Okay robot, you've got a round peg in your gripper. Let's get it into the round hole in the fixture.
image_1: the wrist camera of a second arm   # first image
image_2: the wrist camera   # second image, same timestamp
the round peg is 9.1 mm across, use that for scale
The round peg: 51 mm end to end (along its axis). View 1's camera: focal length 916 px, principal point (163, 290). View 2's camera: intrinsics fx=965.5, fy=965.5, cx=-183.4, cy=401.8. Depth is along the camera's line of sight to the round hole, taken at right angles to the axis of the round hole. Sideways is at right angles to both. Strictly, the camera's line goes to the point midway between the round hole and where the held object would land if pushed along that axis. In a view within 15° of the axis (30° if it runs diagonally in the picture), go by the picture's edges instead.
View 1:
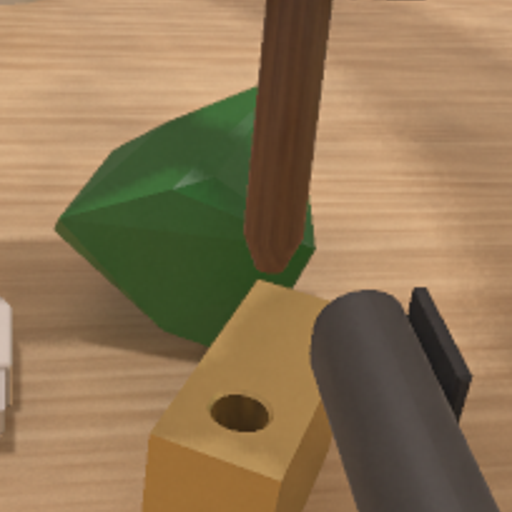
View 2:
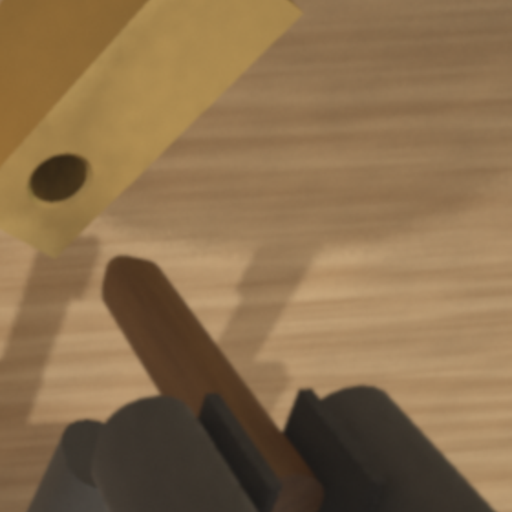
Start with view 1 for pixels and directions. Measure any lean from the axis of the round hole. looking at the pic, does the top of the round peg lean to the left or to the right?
left

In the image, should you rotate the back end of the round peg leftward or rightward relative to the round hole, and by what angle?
Rightward, 3°

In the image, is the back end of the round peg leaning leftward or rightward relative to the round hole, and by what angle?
Leftward, 3°

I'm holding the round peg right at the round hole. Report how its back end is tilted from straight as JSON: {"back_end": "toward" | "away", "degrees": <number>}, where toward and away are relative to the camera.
{"back_end": "away", "degrees": 10}

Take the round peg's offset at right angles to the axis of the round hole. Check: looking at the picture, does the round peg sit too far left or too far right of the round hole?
Too far right

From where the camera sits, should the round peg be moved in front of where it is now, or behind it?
in front

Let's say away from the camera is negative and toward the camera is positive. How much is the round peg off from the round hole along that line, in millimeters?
-3.2 mm

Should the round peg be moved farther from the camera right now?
No
